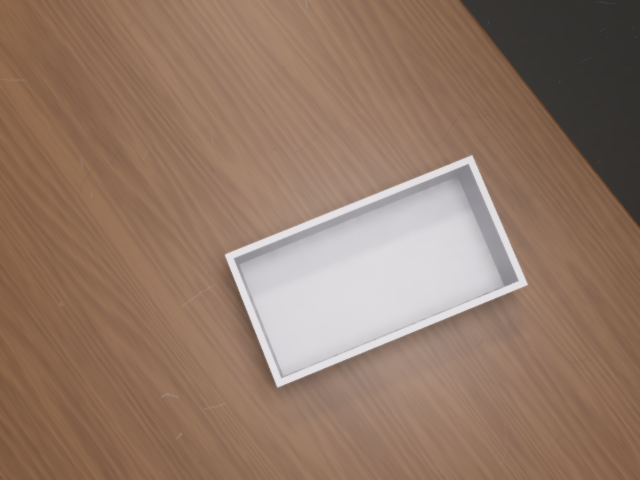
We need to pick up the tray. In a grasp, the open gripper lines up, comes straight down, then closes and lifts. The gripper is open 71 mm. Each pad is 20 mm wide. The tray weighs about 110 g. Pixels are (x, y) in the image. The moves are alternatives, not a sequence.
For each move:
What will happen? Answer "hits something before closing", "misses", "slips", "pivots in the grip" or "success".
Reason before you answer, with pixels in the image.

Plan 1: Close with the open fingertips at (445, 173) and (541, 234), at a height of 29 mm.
Way in: a finger hits the tray at (429, 173).
Answer: hits something before closing

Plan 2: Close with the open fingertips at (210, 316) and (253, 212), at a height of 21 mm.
Way in: clear.
The fingers overlap it by 26 mm from their tips.
They meet a corner or a slope.
That's too steep for friction to hold.
Answer: slips
